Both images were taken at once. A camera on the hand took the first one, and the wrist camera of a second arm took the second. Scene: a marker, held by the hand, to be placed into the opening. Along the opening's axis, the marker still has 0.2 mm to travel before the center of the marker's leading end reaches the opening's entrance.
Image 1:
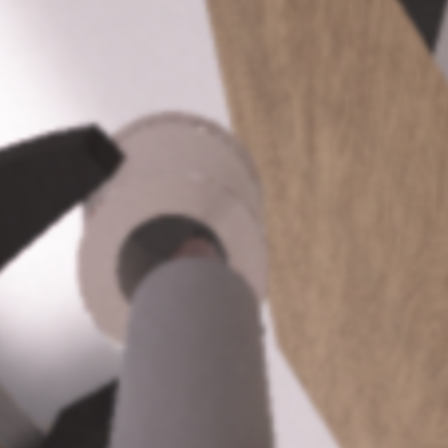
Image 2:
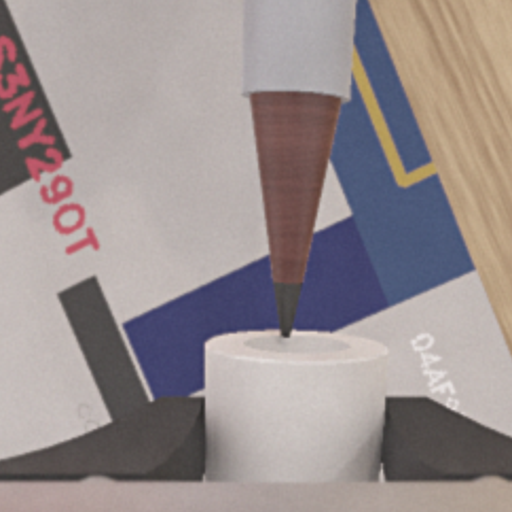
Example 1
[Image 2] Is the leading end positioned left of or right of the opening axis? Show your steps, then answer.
Leading end at x=285, y=336, opening at x=296, y=343
Gap along the axis ≈ 0.2 mm
Pushed straight in, it lands at x=285, y=337
Its miss has a component of 11.2 px left
Scale that way ≈ 6.35 px/mm
Offset = 11.2 / 6.35 = 1.8 mm
=> left
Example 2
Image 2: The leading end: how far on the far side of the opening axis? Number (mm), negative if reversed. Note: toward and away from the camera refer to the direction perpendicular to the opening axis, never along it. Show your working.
Image 2: leading end at x=285, y=336, opening at x=296, y=343
Image 1: leading end at x=196, y=235, opening at x=172, y=270
Let g be the gap along the axis, d the offset away from image 2's camera, and s the offset to the right in image 2
s ≈ -1.8 mm
In image 2 it looks 1.1 mm out along the axis: 0.99 g + 0.16 d = 1.1
In image 1 it looks 3.3 mm across the axis (right is positive): 0.76 d + 0.65 s = 3.3
Solving: g = 0.2 mm, d = 5.9 mm
=> 5.9
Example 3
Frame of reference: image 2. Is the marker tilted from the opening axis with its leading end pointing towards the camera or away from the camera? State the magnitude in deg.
away, 2 degrees
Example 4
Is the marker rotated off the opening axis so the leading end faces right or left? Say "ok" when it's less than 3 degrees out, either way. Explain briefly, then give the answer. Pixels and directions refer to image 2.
Leading end at x=285, y=336
30 mm back along its center line: x=294, y=134
If it were straight, that would be at x=290, y=134
The difference has a component of 3.4 px right
At about 6.75 px/mm, that's 3.4 / 6.75 = 0.5 mm
Its back end leans asin(0.5 / 30) = 1° that way, so its leading end points left
=> ok
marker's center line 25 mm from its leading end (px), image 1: x=195, y=294
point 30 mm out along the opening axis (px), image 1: x=172, y=338
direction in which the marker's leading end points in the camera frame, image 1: [0.01, -0.50, 0.87]
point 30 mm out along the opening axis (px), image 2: x=303, y=131
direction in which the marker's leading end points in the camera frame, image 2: [-0.05, 0.94, 0.33]
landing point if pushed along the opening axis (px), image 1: x=196, y=235
